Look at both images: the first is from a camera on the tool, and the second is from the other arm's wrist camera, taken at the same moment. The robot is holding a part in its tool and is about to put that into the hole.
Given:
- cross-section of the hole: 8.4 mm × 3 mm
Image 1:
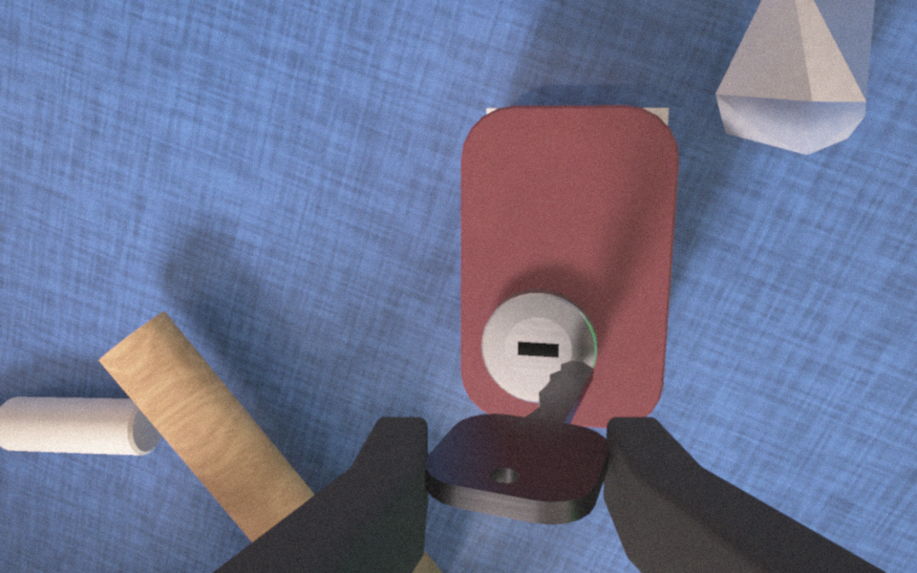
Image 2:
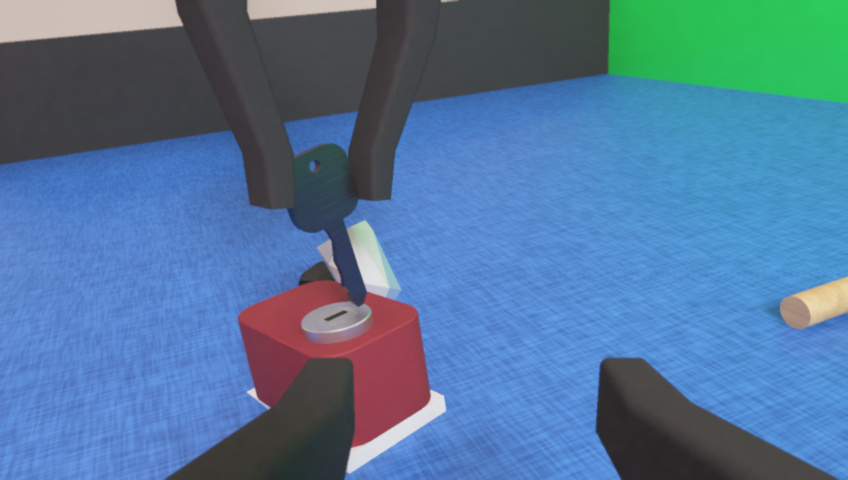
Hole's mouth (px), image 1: (538, 349)
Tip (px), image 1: (576, 366)
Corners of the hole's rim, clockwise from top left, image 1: (517, 341), (559, 343), (558, 357), (517, 355)
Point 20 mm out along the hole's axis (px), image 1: (527, 384)
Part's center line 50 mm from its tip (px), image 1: (504, 486)
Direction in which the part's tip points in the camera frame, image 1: [0.35, -0.23, 0.91]
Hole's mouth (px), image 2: (336, 315)
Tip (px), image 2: (359, 304)
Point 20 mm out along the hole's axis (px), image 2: (324, 259)
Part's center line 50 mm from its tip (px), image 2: (312, 166)
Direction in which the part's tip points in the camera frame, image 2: [0.24, 0.88, 0.40]
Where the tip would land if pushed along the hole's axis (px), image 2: (359, 308)
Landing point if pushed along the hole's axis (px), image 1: (577, 364)

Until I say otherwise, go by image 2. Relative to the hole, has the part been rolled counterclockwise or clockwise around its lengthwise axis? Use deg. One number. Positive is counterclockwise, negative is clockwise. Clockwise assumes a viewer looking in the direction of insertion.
0

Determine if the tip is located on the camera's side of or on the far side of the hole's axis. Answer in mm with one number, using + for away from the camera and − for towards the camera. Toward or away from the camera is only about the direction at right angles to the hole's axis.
2.0

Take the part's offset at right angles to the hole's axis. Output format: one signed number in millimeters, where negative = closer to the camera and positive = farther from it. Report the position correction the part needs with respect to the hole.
-2.0

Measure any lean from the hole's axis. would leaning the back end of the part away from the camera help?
yes

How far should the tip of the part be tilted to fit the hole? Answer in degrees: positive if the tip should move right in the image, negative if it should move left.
-7°

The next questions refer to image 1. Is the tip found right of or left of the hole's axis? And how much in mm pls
Right, 8.3 mm

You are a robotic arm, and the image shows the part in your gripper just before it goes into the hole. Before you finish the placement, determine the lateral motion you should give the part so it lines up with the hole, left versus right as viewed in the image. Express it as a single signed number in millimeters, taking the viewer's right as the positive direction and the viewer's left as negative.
-8.3 mm
